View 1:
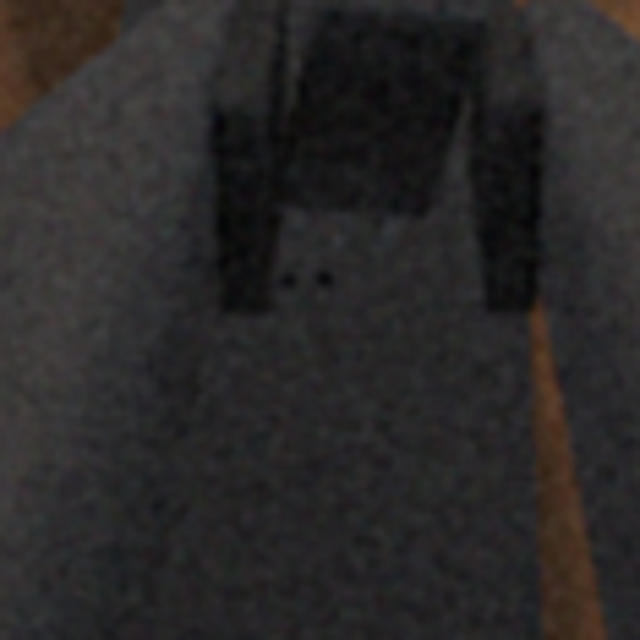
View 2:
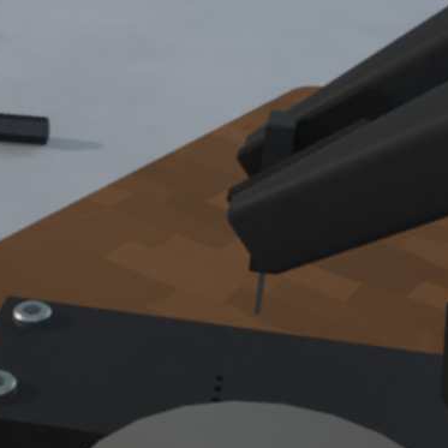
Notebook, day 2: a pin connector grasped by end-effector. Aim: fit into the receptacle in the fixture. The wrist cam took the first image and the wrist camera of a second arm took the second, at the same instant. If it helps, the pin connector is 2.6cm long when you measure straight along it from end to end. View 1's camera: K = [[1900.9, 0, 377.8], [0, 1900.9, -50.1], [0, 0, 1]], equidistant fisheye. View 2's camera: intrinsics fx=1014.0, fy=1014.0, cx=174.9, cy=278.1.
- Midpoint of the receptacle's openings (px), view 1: (287, 279)
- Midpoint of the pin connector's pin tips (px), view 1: (340, 243)
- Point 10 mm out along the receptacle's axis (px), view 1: (281, 203)
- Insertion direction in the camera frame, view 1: [0.00, 0.63, 0.77]
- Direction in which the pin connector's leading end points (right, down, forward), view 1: [-0.14, 0.63, 0.77]
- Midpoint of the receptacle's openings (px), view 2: (217, 388)
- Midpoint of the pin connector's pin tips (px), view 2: (258, 305)
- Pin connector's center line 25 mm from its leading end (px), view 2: (280, 125)
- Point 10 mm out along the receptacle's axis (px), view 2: (224, 328)
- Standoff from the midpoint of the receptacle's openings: 0.0119 m
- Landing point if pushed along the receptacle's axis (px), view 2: (249, 376)
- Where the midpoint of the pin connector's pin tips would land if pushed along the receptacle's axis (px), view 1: (343, 333)
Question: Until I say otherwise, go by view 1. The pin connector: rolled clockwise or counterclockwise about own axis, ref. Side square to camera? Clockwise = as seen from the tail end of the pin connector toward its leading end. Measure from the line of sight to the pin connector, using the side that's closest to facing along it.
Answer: Counterclockwise
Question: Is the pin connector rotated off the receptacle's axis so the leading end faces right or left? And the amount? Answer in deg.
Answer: Left, 8°
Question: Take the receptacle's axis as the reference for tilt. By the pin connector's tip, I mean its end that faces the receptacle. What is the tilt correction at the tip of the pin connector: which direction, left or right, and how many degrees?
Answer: Right, 8°
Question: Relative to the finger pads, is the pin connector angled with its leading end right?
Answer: No
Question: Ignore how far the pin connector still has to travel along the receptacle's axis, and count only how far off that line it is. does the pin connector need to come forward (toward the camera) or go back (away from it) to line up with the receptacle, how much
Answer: back, 4.4 mm
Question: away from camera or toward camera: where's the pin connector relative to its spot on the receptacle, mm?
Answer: toward camera, 4.4 mm
